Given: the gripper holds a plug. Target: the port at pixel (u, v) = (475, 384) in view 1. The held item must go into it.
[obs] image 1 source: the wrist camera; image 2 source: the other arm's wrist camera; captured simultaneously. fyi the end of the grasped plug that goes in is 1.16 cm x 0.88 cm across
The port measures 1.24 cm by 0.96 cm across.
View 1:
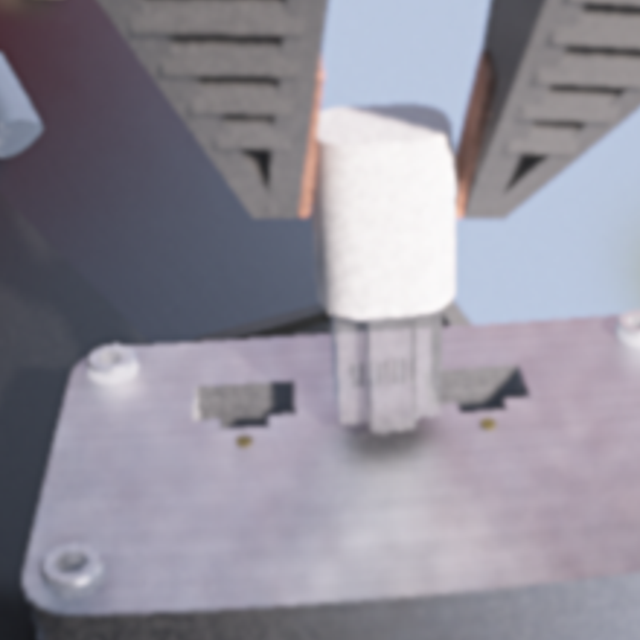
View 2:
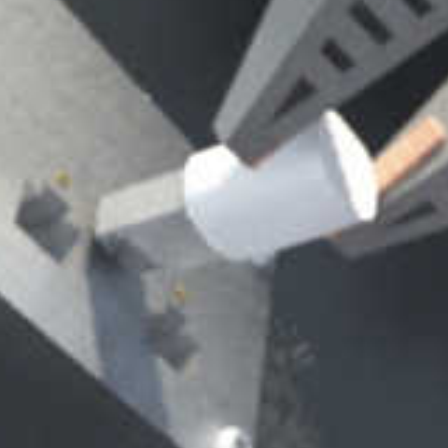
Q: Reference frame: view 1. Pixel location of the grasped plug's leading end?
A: [386, 404]

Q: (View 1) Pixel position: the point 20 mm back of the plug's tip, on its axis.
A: [383, 251]

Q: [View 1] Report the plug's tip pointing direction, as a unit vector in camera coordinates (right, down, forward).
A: [0.04, 0.88, 0.47]

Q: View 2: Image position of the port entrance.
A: [49, 229]

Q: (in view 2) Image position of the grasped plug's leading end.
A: [122, 240]

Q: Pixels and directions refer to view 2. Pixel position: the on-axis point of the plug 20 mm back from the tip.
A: [247, 199]

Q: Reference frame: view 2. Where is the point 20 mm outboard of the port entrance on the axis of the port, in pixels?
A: [177, 185]

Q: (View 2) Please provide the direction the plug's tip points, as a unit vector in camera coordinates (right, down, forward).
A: [-0.79, 0.35, 0.50]

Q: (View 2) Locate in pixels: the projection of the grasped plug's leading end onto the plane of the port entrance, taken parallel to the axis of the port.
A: [109, 244]

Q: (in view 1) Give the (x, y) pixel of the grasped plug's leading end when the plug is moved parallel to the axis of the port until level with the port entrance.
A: [387, 419]

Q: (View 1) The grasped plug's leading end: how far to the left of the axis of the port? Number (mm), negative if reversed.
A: 10.6

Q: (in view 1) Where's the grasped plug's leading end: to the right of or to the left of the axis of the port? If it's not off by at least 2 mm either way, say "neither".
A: Left

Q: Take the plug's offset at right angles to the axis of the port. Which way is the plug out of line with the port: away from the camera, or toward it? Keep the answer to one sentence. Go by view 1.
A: It is out of line toward the camera.

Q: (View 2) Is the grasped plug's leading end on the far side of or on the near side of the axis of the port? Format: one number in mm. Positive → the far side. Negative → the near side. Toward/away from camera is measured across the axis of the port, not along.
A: 12.2
